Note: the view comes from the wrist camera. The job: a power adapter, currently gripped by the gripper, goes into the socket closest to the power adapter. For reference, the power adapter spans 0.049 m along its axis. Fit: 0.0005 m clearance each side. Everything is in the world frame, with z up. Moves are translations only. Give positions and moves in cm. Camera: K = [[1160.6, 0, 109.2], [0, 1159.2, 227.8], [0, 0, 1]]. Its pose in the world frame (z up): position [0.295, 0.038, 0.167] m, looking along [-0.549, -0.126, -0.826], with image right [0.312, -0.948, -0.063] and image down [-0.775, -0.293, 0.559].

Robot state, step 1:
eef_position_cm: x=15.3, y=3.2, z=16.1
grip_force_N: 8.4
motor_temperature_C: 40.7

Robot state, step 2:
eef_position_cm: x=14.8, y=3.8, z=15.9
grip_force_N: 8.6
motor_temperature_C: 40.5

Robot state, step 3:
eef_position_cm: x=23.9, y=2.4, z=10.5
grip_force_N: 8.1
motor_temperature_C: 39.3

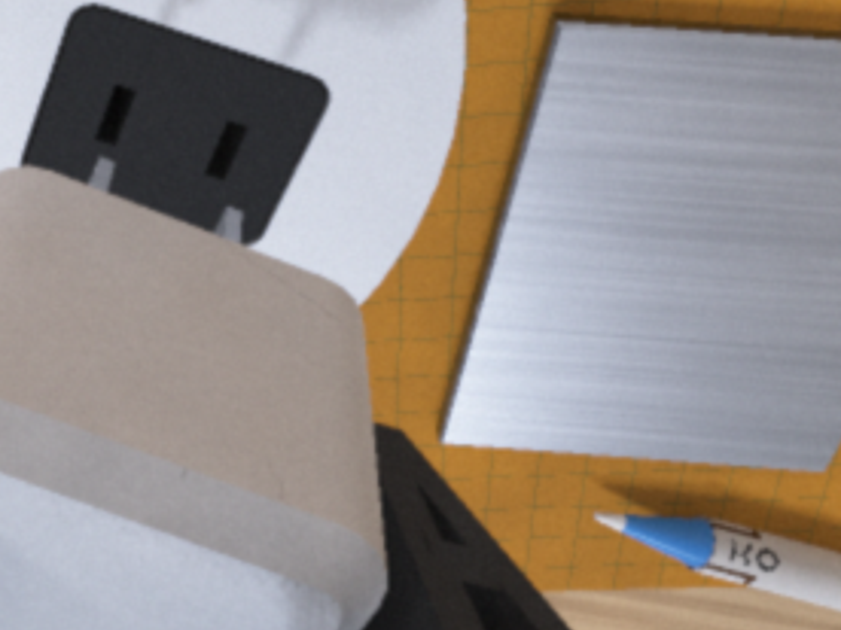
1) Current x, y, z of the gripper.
x=23.9, y=2.4, z=10.5
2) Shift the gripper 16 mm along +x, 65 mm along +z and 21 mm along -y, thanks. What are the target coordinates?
x=25.5, y=0.3, z=17.0
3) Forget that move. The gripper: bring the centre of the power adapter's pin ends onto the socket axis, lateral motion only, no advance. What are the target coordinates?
x=23.7, y=2.3, z=10.5
